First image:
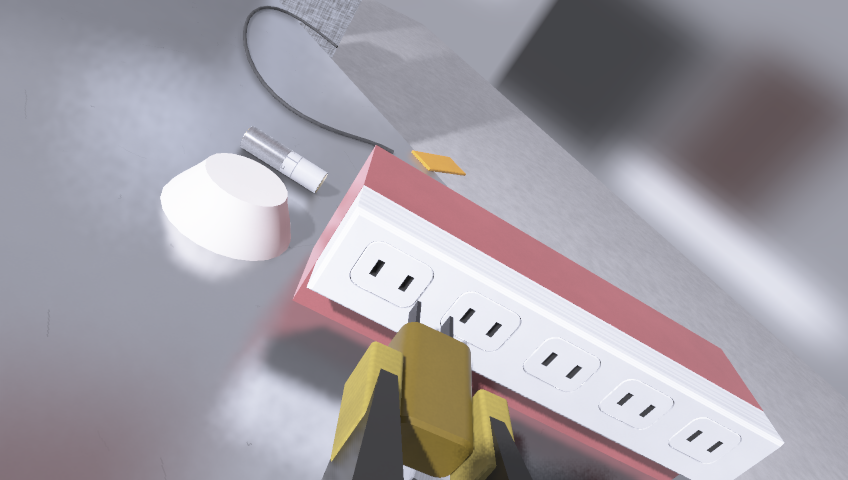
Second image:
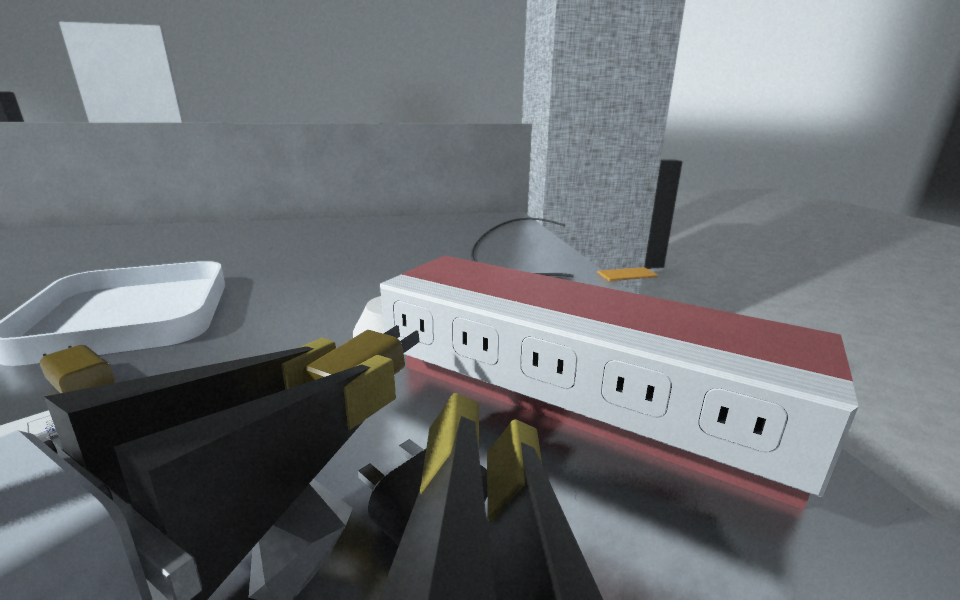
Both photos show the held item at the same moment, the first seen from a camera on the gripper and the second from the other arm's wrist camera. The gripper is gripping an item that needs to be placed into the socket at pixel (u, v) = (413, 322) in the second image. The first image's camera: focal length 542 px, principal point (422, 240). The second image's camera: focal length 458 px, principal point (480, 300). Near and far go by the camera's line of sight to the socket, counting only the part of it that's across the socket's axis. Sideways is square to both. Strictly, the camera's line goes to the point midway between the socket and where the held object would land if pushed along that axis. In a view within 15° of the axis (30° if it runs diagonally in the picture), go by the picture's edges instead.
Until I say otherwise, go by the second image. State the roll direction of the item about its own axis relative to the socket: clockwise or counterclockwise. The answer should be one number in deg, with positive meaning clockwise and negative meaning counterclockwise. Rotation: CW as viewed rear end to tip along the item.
-2

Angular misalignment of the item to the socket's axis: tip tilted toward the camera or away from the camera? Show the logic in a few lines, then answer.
If it were straight, the item would be seen about 48° from end-on
It's seen about 50° from end-on
Its rear end leans 50 - 48 = 2° away from the camera, so its tip points toward the camera
Final answer: Toward

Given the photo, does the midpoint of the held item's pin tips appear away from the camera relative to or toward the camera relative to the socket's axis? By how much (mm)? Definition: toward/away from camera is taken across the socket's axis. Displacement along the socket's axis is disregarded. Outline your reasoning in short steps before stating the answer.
The second image: tip at (408, 333), socket at (413, 322)
The first image: tip at (431, 314), socket at (391, 275)
Let g be the gap along the axis, d the offset away from the second image's camera, and s the offset downward in the second image
s ≈ 3.4 mm
In the second image it looks 4.5 mm out along the axis: 0.73 g + 0.69 d - 0.01 s = 4.5
In the first image it looks 15.4 mm across the axis (right is positive): -0.97 d + 0.23 s = 15.4
Solving: g = 20.5 mm, d = -15.1 mm
Final answer: Toward, 15.1 mm

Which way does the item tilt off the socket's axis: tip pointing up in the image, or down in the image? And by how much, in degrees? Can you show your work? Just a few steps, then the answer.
Tip at (408, 333)
20 mm back along its center line: (381, 351)
If it were straight, that would be at (381, 349)
The difference has a component of 1.9 px down in the image
At about 2.12 px/mm, that's 1.9 / 2.12 = 0.9 mm
Its rear end leans asin(0.9 / 20) = 3° that way, so its tip points up in the image
Final answer: Up, 3 degrees

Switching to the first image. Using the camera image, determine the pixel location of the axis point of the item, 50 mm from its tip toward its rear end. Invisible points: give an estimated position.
(423, 434)

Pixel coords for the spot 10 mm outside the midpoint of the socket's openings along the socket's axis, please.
(389, 291)

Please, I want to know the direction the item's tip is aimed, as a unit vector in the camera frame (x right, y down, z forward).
[0.06, -0.53, 0.84]

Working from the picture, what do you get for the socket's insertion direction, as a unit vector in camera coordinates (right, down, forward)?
[0.03, -0.49, 0.87]

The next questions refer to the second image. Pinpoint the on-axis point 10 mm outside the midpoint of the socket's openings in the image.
(401, 329)

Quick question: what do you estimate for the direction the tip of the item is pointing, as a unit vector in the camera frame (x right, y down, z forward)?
[0.52, -0.38, 0.77]

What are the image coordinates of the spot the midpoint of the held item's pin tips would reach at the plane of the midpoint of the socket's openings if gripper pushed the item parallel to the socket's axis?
(432, 318)

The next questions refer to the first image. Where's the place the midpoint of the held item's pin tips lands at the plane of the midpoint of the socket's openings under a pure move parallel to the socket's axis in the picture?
(432, 281)

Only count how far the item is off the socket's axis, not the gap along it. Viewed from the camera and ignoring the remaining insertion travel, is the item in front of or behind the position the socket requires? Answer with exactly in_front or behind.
behind
